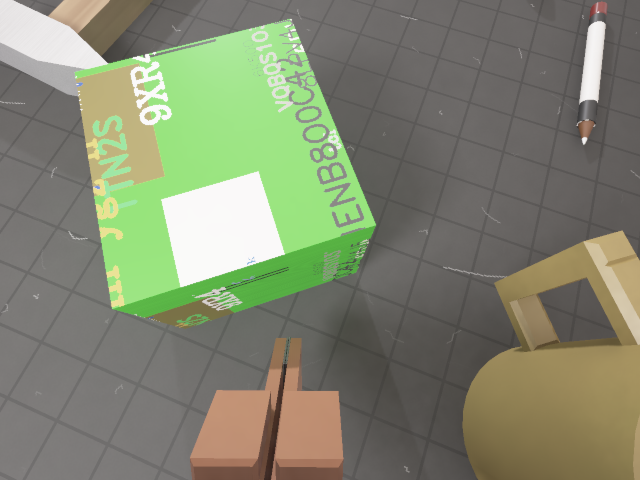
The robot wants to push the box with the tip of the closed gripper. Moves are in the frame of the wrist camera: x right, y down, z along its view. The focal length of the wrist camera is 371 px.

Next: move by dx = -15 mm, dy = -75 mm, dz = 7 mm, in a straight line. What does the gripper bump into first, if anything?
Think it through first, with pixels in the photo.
Path of the gripper's tip: [289, 362] to [252, 157]
Height above the table: 28 mm to 46 mm
After 21 mm, a finger hits the box at [265, 279].
Answer: The box
